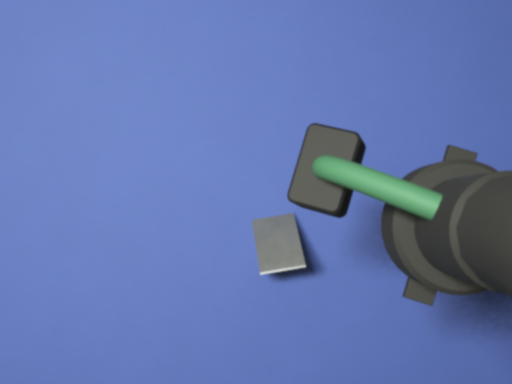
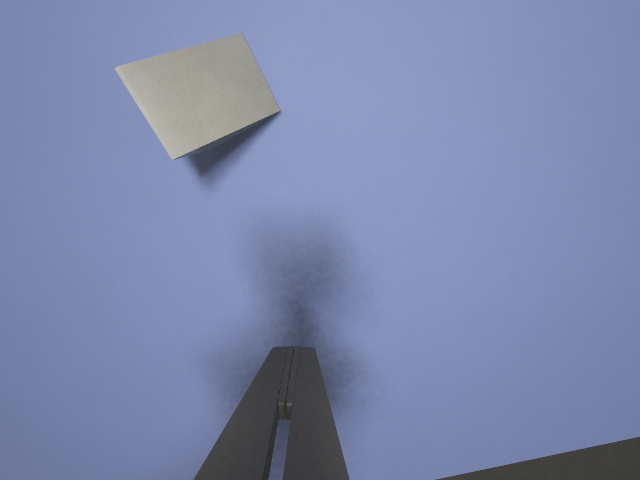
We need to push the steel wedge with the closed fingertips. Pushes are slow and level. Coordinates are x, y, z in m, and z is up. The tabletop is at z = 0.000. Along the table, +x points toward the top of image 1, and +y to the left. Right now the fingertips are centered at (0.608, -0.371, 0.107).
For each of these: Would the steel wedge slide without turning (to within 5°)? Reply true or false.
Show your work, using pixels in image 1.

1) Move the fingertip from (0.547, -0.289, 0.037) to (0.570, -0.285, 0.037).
Center of mass: (278, 249)
Path: (285, 288) to (281, 262)
The line of the push goes through the center of mass.
That leaves almost no lever to turn it.
Answer: true
